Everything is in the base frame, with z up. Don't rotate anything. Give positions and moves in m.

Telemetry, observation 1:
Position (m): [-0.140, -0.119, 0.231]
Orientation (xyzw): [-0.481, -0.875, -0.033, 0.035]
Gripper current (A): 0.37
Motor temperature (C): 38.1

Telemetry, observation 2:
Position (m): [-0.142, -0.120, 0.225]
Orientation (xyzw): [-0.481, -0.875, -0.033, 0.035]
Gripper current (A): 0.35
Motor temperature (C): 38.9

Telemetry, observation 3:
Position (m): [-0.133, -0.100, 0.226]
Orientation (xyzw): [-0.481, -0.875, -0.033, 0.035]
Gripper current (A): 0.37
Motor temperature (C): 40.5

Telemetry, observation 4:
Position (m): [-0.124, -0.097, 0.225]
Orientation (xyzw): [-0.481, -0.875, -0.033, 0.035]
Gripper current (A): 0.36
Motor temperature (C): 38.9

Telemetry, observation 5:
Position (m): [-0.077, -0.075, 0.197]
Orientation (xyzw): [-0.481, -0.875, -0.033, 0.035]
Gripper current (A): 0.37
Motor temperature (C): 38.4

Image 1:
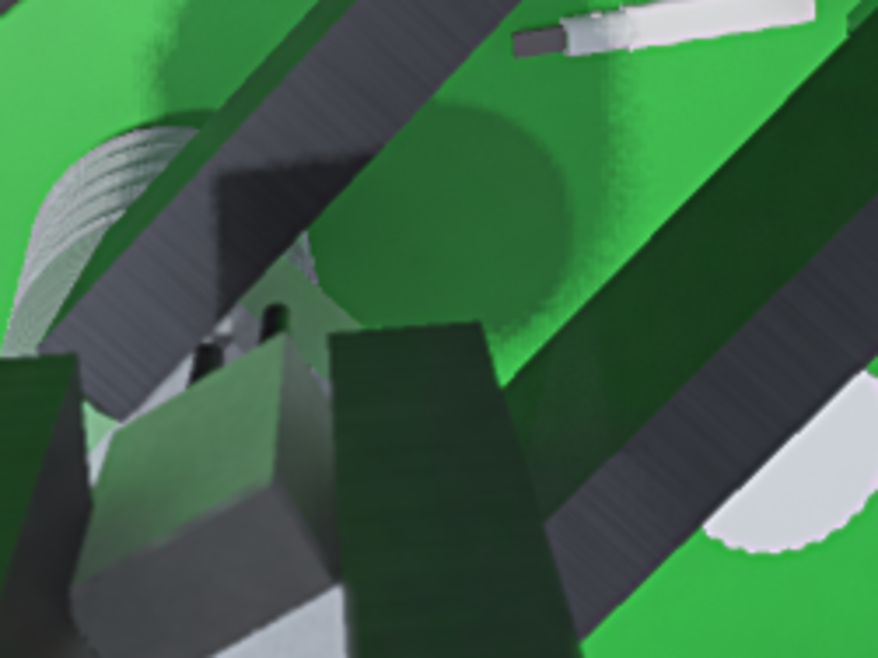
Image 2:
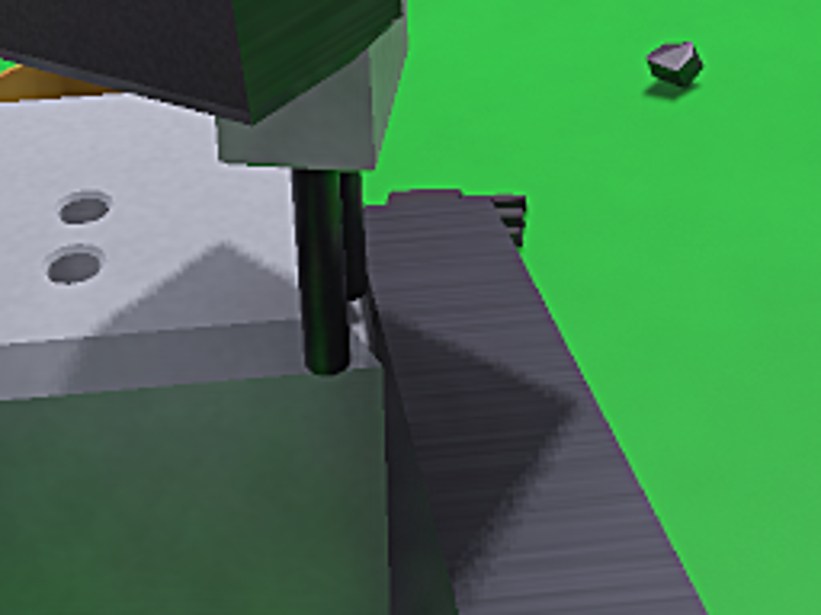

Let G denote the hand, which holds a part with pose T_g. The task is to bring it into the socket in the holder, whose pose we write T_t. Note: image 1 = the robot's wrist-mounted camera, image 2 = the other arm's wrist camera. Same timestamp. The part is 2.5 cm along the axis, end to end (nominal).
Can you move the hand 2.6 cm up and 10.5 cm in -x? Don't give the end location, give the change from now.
[-0.105, 0.000, 0.026]
